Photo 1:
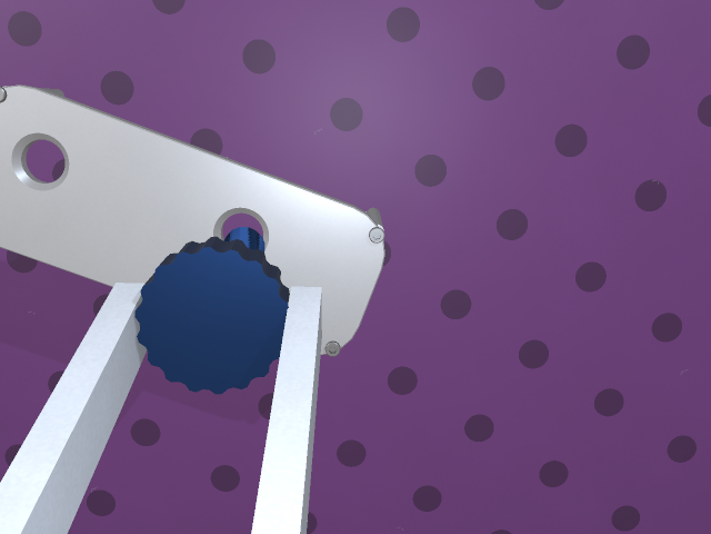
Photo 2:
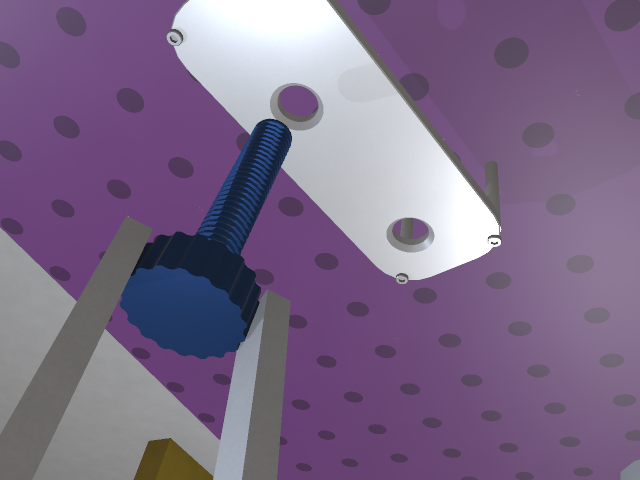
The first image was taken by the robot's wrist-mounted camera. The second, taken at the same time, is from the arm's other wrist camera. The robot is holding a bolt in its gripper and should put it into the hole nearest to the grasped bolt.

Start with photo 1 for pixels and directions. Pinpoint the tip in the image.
[244, 246]

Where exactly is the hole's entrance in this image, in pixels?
[241, 235]

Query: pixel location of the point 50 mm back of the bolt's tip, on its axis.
[225, 291]

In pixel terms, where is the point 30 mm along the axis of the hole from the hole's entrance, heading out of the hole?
[224, 254]

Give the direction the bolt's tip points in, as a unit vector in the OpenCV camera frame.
[-0.07, -0.22, 0.97]

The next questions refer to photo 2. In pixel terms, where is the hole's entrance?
[296, 107]

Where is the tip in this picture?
[273, 135]

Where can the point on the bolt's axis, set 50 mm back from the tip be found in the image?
[217, 245]

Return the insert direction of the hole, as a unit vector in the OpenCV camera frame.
[0.16, -0.68, 0.71]

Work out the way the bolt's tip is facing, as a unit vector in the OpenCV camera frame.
[0.21, -0.65, 0.73]

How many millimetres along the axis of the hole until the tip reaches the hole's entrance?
18.7 mm

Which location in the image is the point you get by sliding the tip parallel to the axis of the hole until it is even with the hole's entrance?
[286, 101]

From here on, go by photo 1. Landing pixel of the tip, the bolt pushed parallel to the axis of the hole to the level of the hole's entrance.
[253, 235]

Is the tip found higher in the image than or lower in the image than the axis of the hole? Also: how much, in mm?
Higher, 0.1 mm

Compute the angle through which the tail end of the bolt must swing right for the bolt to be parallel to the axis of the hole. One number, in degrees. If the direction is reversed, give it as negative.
-4

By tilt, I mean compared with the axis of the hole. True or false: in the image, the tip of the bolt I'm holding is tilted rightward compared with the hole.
False

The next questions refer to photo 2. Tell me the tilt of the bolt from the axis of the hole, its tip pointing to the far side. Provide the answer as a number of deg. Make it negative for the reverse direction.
1

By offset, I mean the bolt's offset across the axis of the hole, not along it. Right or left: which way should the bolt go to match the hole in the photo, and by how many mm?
Right, 3.8 mm

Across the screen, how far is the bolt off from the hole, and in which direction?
3.8 mm to the left
